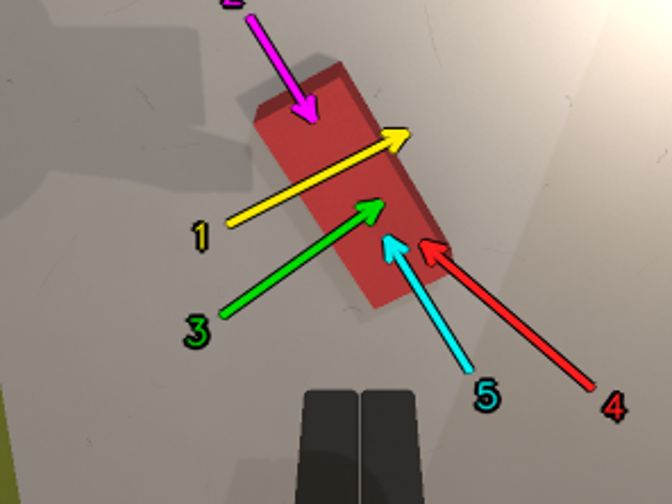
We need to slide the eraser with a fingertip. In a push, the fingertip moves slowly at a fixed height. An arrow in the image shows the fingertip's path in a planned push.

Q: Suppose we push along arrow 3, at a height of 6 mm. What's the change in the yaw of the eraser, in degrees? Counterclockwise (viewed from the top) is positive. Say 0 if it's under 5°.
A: 38
